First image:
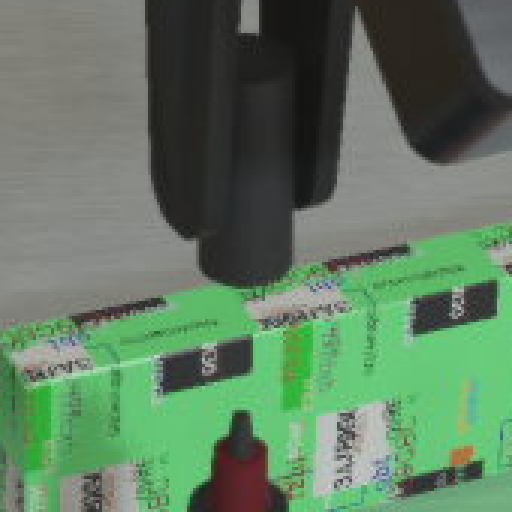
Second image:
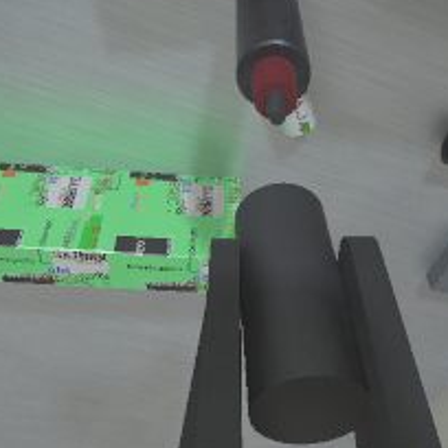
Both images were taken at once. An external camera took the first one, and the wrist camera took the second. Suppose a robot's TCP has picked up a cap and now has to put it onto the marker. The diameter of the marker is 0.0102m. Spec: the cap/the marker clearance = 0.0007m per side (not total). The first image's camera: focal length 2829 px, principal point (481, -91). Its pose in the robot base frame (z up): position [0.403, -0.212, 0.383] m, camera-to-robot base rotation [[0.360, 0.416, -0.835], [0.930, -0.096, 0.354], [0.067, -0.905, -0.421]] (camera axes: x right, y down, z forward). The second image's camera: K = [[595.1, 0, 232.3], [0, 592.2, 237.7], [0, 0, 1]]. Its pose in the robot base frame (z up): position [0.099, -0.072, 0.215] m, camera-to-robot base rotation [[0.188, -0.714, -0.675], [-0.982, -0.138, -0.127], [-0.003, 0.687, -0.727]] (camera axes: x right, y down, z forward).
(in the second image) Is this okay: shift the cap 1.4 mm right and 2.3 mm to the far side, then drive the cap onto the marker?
No. That move goes the wrong way. Tilt the cap's back end 3 degrees left, pivoting on its leading end. Shift the cap 1.4 mm right and 2.3 mm to the near side. Then push it straight on.

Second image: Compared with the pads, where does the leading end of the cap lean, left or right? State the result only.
Left
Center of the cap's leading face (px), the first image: (245, 262)
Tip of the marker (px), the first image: (241, 414)
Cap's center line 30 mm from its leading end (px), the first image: (246, 102)
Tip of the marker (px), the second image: (277, 118)
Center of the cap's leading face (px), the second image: (278, 217)
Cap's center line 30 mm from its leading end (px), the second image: (301, 360)
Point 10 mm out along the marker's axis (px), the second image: (280, 147)
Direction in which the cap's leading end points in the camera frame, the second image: [-0.04, -0.66, 0.75]
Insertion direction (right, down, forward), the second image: [0.00, -0.69, 0.73]
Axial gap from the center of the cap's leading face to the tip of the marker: 27.5 mm
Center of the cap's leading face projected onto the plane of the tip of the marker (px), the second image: (271, 129)
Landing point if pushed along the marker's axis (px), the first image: (240, 404)

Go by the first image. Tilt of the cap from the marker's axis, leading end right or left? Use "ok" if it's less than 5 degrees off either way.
ok
